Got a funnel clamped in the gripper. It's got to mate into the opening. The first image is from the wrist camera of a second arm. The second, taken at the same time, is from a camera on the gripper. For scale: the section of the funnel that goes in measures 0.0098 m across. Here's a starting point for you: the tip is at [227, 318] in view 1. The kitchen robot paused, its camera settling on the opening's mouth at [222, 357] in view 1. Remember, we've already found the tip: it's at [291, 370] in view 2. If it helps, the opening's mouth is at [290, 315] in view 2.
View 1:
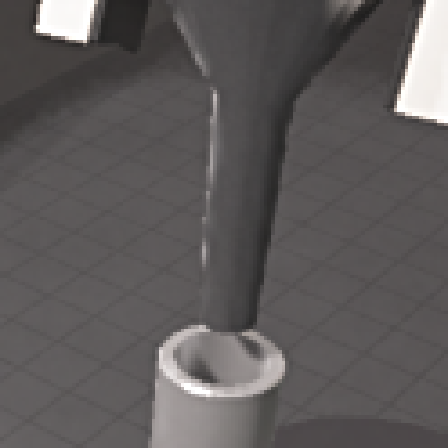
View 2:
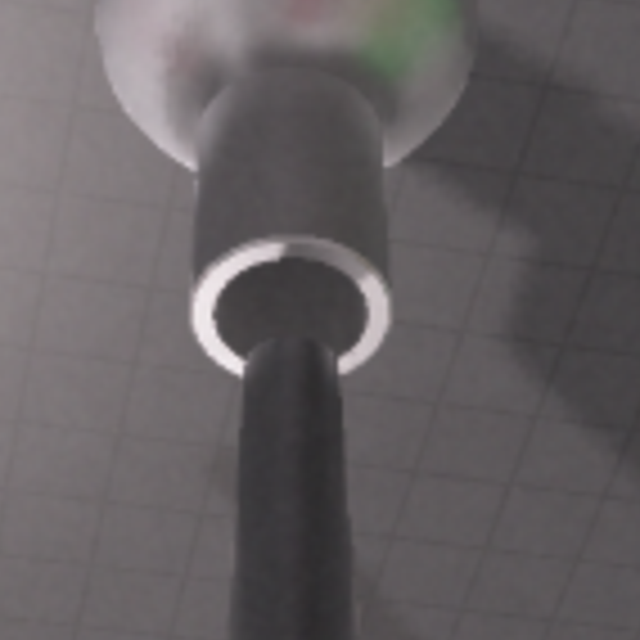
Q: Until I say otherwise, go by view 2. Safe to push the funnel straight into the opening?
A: Yes. It's lined up and straight, so slide it straight in.
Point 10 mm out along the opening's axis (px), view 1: [229, 295]
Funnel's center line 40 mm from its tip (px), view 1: [263, 29]
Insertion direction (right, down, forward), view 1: [-0.01, 0.77, 0.64]
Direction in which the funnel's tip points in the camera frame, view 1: [-0.01, 0.77, 0.64]
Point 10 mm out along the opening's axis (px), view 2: [291, 401]
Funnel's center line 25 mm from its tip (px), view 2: [293, 616]
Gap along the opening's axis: 6.4 mm
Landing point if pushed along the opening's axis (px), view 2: [290, 315]
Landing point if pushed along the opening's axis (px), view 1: [222, 357]

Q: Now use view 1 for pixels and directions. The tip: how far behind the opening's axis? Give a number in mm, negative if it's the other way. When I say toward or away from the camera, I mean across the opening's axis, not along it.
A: 0.0

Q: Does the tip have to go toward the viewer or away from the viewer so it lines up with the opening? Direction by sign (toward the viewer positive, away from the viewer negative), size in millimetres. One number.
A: 0.0

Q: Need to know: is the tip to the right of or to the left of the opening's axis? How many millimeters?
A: 0.0 mm
